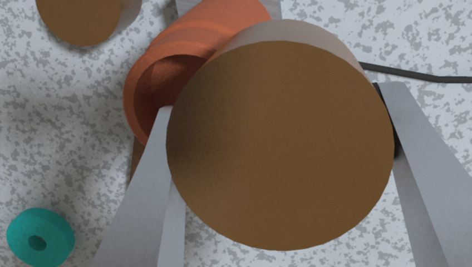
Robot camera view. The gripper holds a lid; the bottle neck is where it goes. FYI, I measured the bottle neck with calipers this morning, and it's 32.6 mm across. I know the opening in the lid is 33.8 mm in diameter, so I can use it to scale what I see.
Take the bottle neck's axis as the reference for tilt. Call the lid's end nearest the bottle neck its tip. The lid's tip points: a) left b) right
b
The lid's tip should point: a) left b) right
a
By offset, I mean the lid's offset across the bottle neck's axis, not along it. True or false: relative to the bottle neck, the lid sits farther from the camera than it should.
False
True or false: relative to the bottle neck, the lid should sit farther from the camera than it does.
True
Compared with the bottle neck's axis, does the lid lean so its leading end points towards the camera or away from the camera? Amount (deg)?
4° away
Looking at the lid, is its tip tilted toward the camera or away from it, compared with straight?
away
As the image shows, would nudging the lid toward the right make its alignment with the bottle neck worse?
Yes
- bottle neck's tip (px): (186, 108)
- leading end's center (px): (282, 103)
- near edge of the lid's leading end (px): (313, 24)
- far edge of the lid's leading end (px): (254, 172)
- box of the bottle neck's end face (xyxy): [124, 44, 251, 165]
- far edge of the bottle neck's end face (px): (170, 161)
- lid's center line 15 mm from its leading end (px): (279, 125)
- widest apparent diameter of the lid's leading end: 165 px
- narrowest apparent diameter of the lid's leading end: 158 px
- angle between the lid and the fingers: 30°
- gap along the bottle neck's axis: 4.5 mm
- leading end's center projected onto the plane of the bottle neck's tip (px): (282, 96)
